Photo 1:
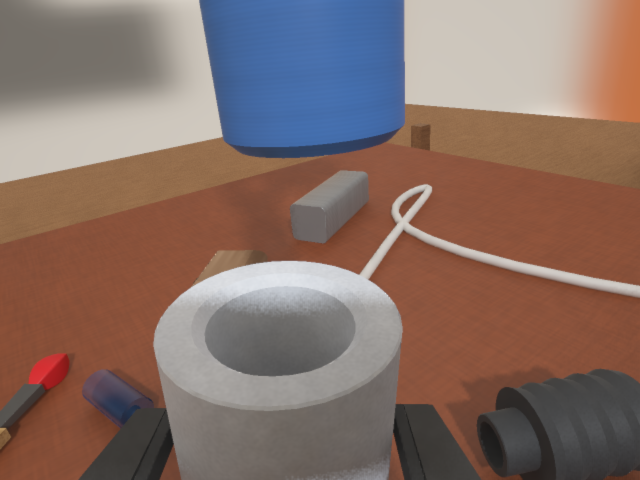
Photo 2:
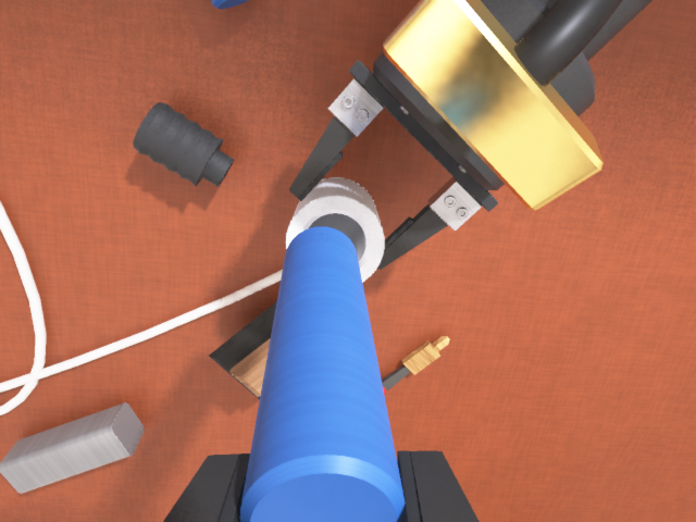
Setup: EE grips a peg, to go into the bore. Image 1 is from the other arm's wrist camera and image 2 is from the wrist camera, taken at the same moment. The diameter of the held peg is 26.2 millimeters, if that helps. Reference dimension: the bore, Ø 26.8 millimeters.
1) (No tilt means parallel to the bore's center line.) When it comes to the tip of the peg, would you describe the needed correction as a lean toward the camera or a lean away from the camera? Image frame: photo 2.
Away

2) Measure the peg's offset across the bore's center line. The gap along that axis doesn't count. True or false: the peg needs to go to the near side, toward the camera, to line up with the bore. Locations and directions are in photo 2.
False

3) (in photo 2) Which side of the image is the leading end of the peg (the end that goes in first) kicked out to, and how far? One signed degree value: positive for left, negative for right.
3°

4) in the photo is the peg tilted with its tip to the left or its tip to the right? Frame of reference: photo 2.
left

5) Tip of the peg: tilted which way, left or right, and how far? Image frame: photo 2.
3° to the left

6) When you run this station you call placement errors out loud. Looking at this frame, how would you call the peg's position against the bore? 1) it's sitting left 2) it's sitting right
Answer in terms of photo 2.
1
